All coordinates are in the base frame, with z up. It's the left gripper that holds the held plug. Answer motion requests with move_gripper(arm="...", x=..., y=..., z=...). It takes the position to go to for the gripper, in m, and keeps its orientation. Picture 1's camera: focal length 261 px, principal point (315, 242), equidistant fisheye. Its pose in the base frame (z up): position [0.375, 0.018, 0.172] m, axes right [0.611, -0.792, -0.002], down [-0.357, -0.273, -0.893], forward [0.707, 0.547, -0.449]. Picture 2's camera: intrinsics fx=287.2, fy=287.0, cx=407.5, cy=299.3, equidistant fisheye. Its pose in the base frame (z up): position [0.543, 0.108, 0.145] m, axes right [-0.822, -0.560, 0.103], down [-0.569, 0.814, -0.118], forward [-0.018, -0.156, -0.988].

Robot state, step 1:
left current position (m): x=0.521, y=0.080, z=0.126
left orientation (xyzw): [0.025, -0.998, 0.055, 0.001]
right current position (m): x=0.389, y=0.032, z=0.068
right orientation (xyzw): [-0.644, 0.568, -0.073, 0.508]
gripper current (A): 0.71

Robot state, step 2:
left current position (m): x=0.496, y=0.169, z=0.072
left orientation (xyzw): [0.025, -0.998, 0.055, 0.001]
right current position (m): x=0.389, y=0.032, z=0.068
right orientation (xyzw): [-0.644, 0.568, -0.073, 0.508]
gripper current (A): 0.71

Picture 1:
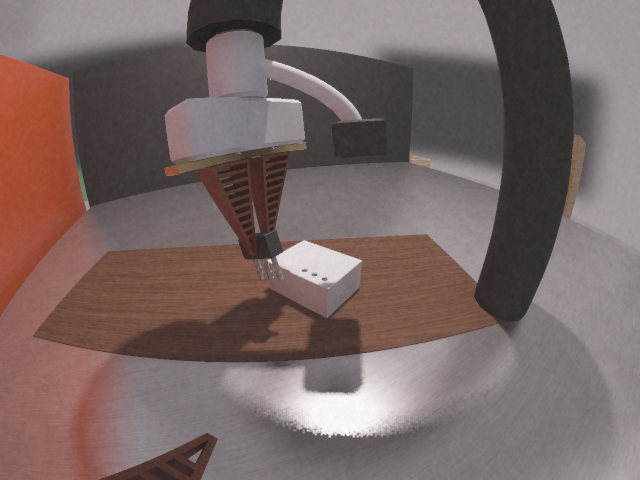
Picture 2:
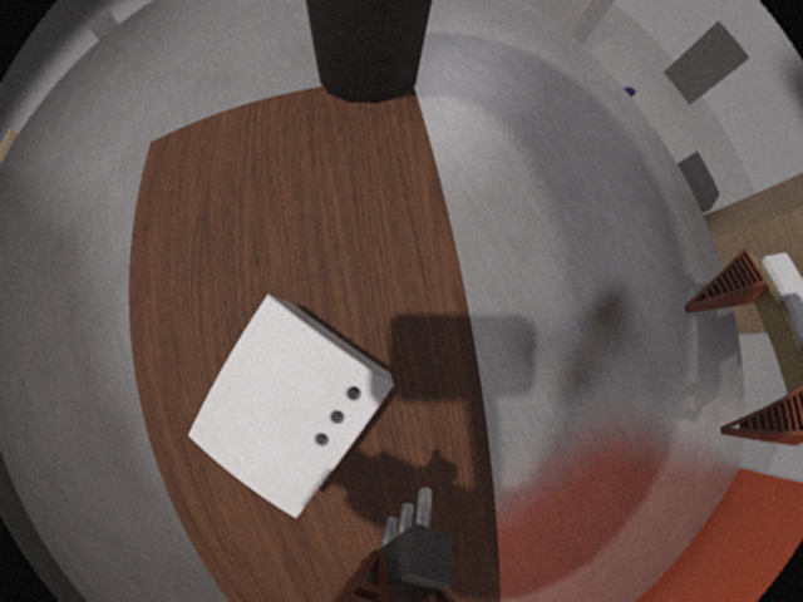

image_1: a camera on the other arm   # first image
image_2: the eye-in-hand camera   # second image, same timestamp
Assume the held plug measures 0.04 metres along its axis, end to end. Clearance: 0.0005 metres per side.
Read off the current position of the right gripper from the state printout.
x=0.389, y=0.032, z=0.068
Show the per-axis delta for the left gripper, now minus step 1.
x=-0.025, y=0.089, z=-0.054
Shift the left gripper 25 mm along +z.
move_gripper(arm="left", x=0.496, y=0.169, z=0.097)
